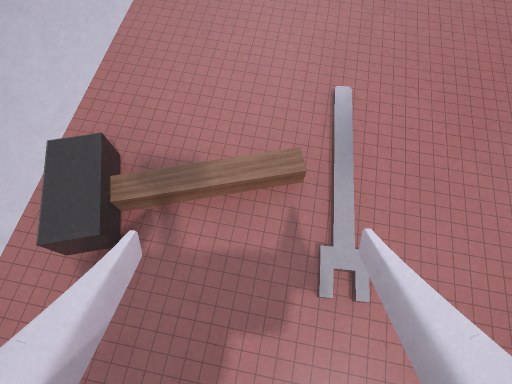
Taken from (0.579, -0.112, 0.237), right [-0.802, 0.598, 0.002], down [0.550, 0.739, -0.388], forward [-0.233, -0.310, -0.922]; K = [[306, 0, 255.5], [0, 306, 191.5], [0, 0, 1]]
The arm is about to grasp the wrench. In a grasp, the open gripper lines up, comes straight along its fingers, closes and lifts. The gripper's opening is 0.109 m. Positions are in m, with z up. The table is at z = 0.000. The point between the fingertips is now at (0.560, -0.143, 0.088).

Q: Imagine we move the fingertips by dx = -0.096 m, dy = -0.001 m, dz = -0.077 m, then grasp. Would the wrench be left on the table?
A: No
